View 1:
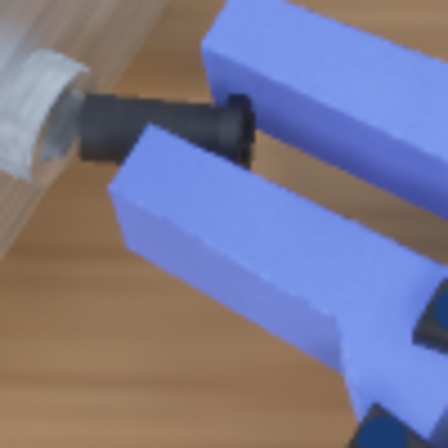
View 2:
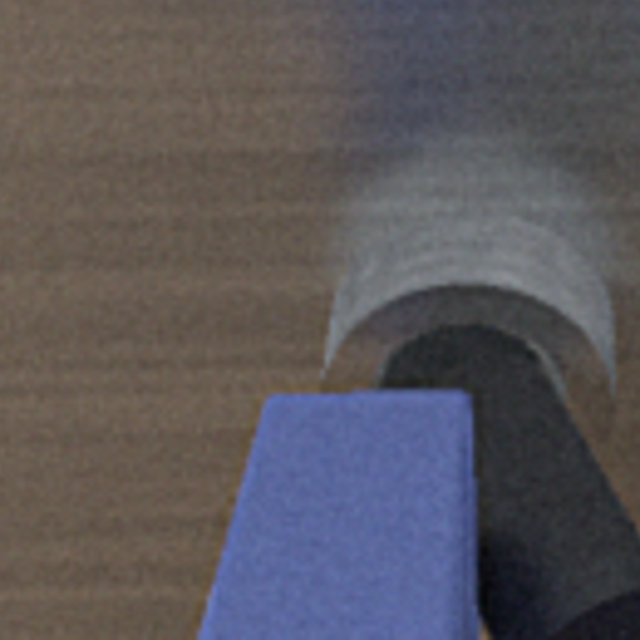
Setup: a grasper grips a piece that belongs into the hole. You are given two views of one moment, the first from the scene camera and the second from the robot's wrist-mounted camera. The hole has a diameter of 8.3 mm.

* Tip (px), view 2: (481, 424)
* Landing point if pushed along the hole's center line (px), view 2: (483, 390)
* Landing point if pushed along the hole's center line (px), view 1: (67, 118)
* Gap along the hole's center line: 0.2 cm
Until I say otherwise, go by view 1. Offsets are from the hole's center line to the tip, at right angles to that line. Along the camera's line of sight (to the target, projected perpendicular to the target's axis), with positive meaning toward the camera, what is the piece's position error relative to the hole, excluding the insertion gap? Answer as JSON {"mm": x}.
{"mm": 1}
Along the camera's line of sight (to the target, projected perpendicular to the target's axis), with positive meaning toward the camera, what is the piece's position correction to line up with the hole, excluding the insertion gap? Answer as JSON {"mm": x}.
{"mm": -1}
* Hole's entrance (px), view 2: (467, 408)
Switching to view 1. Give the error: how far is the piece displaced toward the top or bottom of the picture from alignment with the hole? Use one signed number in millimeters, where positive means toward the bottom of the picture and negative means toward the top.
-1 mm
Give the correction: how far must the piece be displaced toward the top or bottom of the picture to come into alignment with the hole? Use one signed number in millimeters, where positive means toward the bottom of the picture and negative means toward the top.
+1 mm
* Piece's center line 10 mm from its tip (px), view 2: (560, 576)
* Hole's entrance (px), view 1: (65, 127)
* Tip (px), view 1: (86, 127)
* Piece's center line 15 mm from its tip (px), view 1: (227, 140)
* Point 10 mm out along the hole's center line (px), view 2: (458, 572)
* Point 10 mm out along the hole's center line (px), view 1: (147, 167)
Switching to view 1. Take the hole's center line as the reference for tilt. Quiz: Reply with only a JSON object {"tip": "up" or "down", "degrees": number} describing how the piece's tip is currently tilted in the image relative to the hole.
{"tip": "down", "degrees": 20.0}
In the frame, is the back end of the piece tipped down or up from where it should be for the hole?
up
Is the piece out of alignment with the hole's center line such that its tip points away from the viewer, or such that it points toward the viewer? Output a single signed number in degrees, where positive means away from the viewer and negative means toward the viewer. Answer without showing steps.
-5.8
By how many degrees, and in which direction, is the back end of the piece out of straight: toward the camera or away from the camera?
5.8°, away from the camera
